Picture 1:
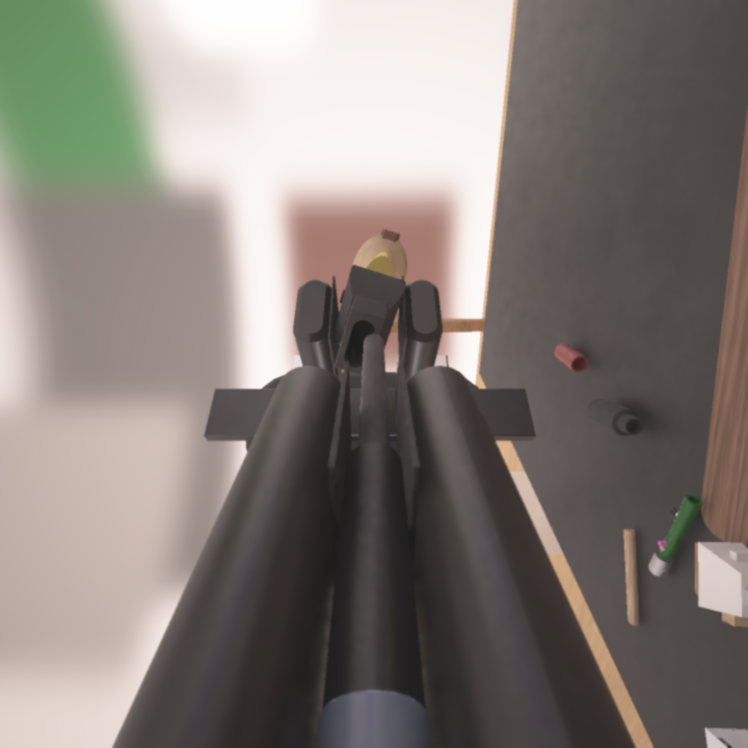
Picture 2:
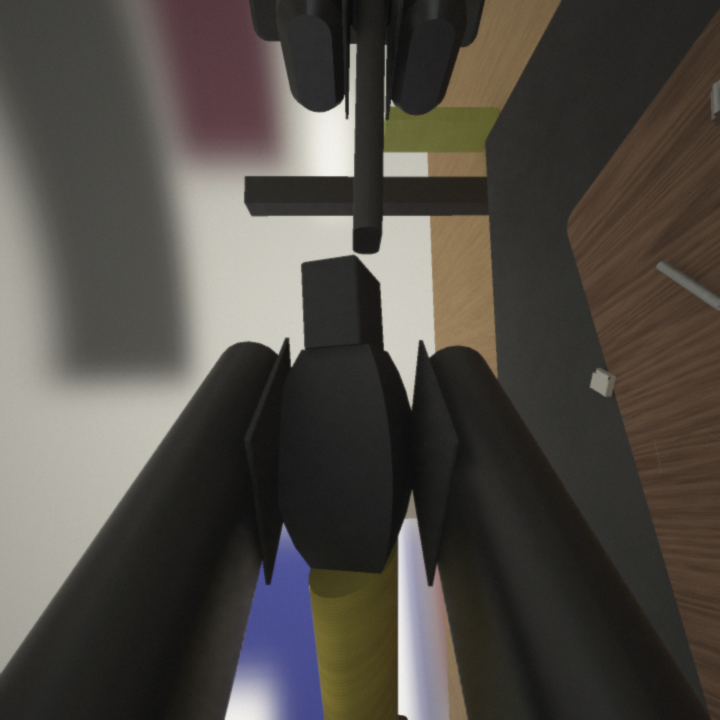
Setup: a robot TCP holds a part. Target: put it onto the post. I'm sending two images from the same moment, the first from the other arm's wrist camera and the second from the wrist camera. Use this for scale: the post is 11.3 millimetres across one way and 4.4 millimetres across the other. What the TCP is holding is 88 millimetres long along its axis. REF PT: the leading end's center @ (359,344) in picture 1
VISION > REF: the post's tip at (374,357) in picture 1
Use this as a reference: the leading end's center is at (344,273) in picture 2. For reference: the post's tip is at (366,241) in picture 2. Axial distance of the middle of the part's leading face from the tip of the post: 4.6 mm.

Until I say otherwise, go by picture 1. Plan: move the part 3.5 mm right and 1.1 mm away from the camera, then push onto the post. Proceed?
No. Tilt the part's rear end 4° left, pivoting on its leading end. Roll it 17° clockwise, as seen from its rear end. Then make that move, and push it straight on.
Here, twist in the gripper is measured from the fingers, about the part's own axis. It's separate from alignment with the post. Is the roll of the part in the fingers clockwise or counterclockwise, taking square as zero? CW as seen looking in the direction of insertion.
Counterclockwise
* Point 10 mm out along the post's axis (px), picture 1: (374,341)
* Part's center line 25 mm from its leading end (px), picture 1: (368,311)
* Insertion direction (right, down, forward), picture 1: [0.00, 0.44, -0.90]
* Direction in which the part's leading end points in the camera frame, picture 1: [-0.07, 0.44, -0.89]
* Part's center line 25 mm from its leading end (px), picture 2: (352,432)
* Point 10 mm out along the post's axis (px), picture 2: (365,305)
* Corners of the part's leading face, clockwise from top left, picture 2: (299,261), (356,253), (380,282), (335,287)
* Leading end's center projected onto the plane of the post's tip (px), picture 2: (344,244)
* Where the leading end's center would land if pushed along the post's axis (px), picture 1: (358,352)
